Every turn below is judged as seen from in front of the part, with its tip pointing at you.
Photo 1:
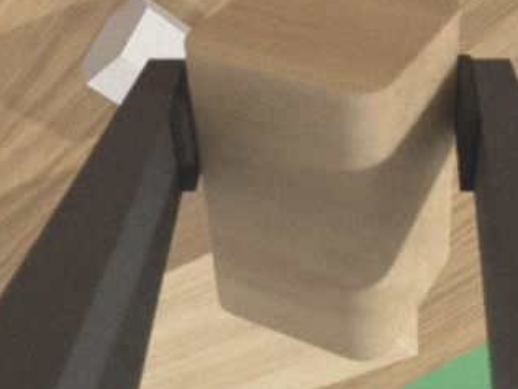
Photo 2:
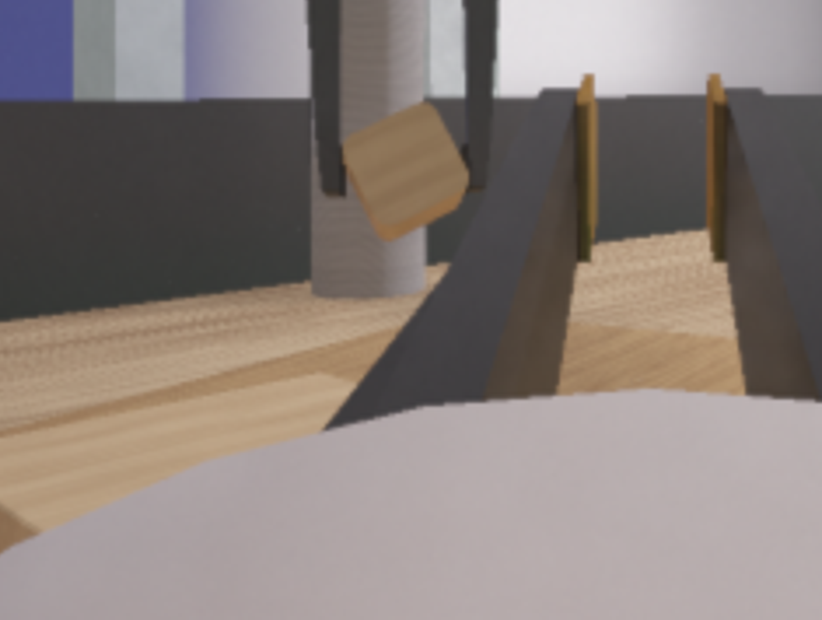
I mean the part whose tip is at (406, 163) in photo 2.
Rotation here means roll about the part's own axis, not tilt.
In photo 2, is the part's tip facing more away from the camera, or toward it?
toward
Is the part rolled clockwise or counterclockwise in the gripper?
counterclockwise
